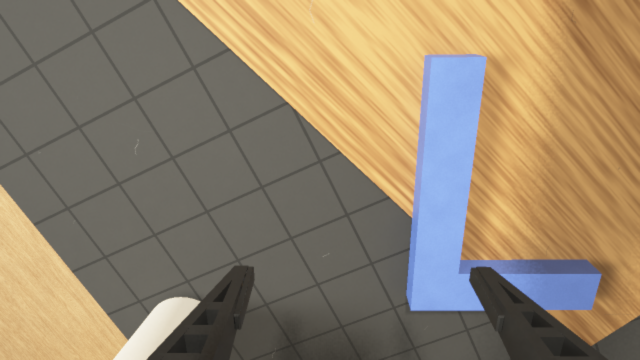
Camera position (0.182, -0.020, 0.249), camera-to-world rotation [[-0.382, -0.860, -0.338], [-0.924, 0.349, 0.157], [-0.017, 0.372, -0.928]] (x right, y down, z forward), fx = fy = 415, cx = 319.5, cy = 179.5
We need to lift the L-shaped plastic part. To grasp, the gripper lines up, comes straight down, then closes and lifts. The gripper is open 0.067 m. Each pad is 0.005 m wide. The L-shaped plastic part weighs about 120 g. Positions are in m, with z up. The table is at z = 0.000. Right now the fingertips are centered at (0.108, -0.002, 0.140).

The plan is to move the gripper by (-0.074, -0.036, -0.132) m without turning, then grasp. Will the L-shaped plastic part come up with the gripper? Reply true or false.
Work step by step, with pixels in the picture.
Open fingertips: (385, 227) and (488, 227)
Their height above the table: 0.007 m
Way in: clear.
The fingers overlap it by 0.010 m from their tips.
Width at the pads: 0.029 m
Once gripped, the pads press on it head-on.
Weight: about 120 g
Center of mass: (470, 228), 0.021 m horizontally from the middle of where it's gripped
The pads can hold that.
Answer: true

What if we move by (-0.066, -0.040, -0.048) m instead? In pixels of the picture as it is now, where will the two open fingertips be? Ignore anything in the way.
(412, 298) and (559, 299)

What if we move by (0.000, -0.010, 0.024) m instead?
(275, 313) and (538, 315)
